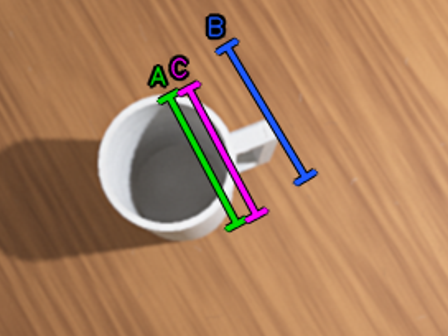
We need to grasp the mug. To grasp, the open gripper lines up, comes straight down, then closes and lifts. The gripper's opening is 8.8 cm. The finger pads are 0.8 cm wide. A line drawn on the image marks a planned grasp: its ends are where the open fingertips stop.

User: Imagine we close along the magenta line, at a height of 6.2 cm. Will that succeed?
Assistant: Yes.
